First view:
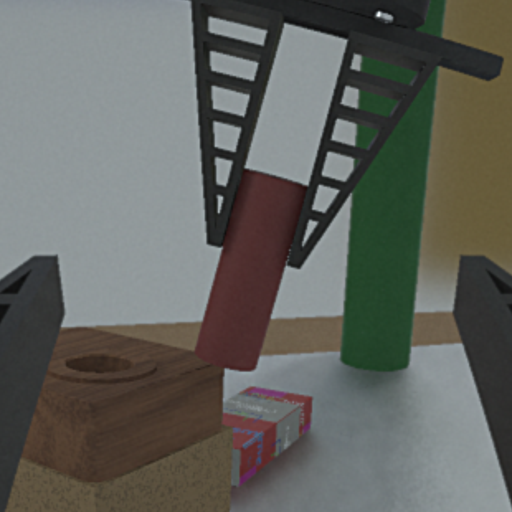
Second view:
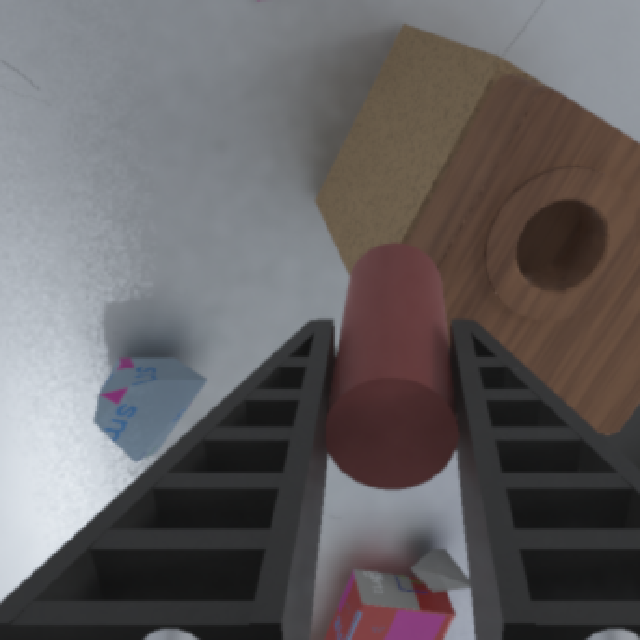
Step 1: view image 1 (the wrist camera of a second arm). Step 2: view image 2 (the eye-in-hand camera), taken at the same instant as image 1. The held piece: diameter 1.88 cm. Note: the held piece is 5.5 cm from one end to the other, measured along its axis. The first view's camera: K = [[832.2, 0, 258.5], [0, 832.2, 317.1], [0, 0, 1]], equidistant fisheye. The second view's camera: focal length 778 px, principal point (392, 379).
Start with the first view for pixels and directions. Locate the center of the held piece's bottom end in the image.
(225, 359)
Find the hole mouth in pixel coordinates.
(99, 362)
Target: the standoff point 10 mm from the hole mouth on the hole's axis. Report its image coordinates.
(99, 329)
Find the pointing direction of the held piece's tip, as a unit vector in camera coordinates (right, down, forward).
[-0.27, 0.94, 0.21]
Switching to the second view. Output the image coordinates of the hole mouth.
(562, 247)
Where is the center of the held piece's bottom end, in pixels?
(395, 287)
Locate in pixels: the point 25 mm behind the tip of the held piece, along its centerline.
(393, 342)
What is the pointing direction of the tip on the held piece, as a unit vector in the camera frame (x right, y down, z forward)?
[0.01, -0.48, 0.88]
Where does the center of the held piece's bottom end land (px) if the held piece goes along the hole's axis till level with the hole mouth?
(392, 283)
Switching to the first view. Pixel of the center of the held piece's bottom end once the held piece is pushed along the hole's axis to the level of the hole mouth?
(225, 366)
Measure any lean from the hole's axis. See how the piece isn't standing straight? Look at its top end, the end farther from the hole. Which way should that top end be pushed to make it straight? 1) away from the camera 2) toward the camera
1
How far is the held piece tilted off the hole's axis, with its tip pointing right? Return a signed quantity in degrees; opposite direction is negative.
-13
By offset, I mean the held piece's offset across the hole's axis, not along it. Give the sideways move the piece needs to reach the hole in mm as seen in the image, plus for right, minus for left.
-36.7 mm
